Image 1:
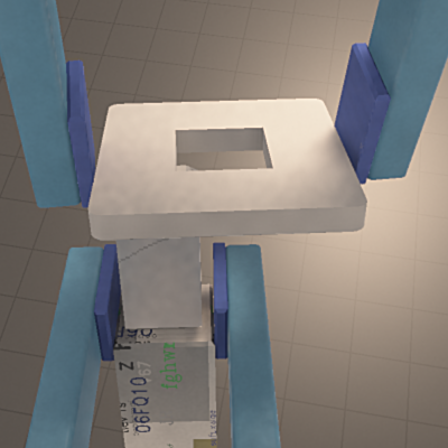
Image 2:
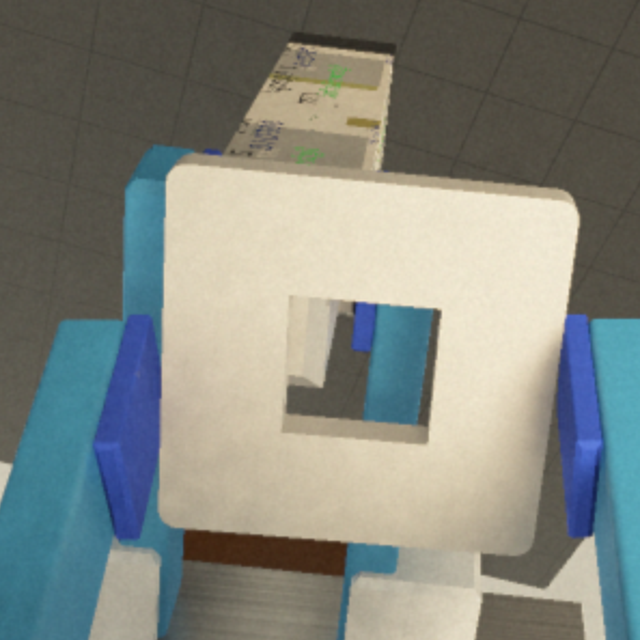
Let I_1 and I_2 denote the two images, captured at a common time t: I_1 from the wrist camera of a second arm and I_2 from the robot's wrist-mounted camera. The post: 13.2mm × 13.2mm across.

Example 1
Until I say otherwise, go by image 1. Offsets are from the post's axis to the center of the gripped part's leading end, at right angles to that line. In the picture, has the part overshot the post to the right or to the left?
It has overshot to the right.
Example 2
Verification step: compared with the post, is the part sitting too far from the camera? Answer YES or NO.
NO
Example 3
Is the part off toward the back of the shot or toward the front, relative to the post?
Toward the front
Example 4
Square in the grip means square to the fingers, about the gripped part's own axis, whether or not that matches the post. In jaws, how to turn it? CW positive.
-6°
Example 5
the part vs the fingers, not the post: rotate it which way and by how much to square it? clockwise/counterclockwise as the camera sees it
counterclockwise, 6°
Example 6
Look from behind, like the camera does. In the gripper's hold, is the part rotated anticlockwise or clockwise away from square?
It's rotated clockwise by 6 degrees.
